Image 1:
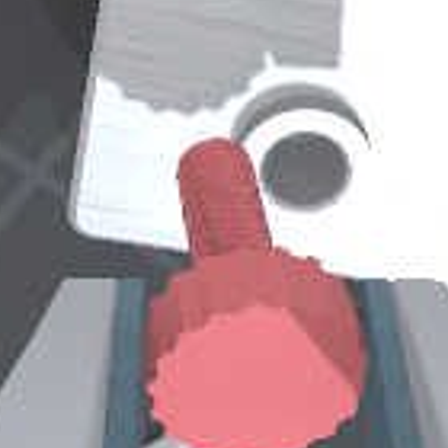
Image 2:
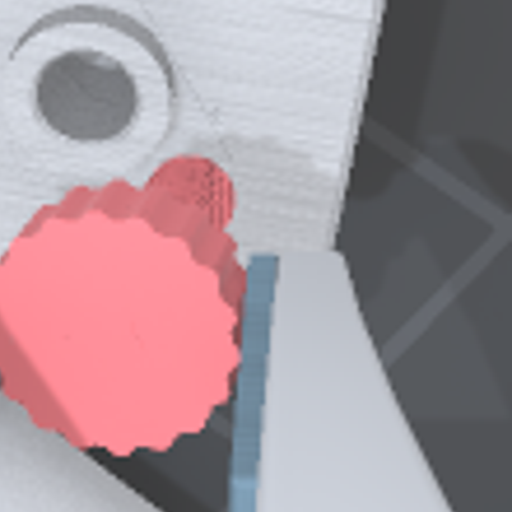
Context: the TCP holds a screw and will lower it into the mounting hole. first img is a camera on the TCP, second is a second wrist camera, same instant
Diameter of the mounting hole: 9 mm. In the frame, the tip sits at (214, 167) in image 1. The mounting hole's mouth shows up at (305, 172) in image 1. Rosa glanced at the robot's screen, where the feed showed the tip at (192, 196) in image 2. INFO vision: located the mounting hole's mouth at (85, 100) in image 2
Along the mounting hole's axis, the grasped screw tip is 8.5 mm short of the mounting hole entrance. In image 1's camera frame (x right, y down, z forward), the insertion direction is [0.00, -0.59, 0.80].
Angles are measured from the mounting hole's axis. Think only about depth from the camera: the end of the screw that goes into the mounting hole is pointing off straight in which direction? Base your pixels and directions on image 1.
Toward the camera

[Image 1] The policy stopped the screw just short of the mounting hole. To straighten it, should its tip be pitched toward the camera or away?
Its tip should be pitched away from the camera.

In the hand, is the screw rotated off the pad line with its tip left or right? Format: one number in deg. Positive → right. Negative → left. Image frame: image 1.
-7

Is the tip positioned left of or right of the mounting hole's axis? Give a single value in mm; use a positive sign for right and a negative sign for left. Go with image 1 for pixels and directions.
-9.5

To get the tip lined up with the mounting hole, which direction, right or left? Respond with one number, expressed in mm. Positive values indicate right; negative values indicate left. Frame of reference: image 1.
+9.5

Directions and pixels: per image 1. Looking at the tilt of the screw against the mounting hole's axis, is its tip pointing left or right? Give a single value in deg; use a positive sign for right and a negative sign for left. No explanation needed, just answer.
-6

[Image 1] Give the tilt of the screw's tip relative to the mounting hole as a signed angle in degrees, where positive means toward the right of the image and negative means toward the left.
-6°

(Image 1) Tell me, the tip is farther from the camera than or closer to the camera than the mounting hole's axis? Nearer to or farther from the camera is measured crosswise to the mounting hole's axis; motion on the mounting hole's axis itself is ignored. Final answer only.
Closer

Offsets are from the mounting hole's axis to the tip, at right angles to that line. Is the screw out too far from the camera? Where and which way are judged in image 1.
No
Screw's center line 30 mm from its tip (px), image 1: (258, 377)
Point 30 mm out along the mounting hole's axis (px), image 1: (325, 326)
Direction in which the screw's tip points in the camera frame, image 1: [-0.12, -0.71, 0.69]
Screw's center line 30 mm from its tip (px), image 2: (111, 329)
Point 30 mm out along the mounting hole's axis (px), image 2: (38, 271)
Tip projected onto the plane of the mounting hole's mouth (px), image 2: (198, 151)
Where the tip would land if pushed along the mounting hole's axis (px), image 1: (213, 131)

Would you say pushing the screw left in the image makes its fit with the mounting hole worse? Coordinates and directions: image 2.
No
